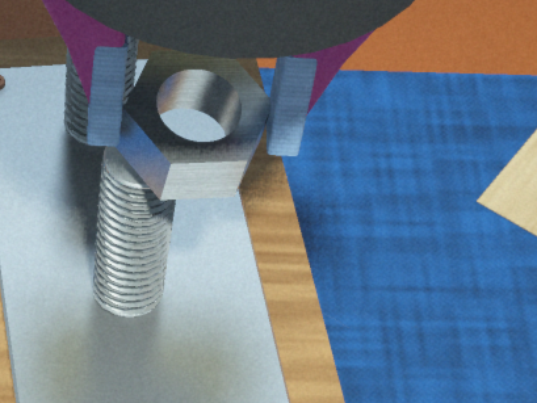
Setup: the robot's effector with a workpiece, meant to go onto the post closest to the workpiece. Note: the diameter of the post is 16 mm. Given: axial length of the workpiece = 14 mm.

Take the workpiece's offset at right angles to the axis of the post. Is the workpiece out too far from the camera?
Yes
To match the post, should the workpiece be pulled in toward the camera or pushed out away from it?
Pulled in
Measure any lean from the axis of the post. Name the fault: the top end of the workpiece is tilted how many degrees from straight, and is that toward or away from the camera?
8 degrees toward the camera
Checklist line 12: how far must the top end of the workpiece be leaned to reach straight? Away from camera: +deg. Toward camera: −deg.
8°
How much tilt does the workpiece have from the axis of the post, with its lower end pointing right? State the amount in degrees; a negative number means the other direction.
-5
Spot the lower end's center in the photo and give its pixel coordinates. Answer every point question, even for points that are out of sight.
[187, 143]
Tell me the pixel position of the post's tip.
[141, 156]
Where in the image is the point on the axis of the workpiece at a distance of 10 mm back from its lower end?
[196, 115]
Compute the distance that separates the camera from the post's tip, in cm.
37.5 cm
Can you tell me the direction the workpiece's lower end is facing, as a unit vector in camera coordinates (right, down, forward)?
[-0.15, 0.44, 0.88]
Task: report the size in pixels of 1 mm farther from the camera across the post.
3.8
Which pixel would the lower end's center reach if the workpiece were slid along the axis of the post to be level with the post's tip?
[185, 158]
